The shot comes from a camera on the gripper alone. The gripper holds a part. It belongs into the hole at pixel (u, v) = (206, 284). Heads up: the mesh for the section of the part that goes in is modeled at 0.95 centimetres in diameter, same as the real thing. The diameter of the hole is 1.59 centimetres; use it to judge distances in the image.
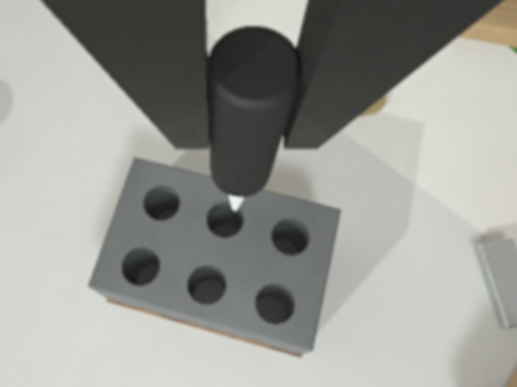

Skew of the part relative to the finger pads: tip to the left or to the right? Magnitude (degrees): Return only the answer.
0°

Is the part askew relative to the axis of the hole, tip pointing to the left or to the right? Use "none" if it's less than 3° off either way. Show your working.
Tip at (235, 207)
50 mm back along its center line: (242, 153)
If it were straight, that would be at (237, 146)
The difference has a component of 5.2 px to the right
At about 4.21 px/mm, that's 5.2 / 4.21 = 1.2 mm
Its back end leans asin(1.2 / 50) = 1° that way, so its tip points to the left
Answer: none

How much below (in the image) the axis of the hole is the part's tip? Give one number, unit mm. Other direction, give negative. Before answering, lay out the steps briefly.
Tip at (235, 207), hole at (206, 284)
Gap along the axis ≈ 49.6 mm
Pushed straight in, it lands at (233, 242)
Its miss has a component of 42.4 px toward the top of the picture
Scale that way ≈ 2.45 px/mm
Offset = 42.4 / 2.45 = 17.3 mm
Answer: -17.3

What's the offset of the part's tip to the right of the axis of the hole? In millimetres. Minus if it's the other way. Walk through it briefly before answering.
Tip at (235, 207), hole at (206, 284)
Gap along the axis ≈ 49.6 mm
Pushed straight in, it lands at (233, 242)
Its miss has a component of 27.3 px to the right
Scale that way ≈ 2.45 px/mm
Offset = 27.3 / 2.45 = 11.1 mm
Answer: 11.1

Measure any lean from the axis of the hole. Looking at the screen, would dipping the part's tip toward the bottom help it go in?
Yes

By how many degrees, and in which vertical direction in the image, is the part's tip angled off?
2° up

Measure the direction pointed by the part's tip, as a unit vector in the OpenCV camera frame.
[0.00, 0.33, 0.94]

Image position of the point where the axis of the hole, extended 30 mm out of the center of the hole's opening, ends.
(203, 271)

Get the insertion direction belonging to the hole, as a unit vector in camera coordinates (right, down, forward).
[0.02, 0.37, 0.93]
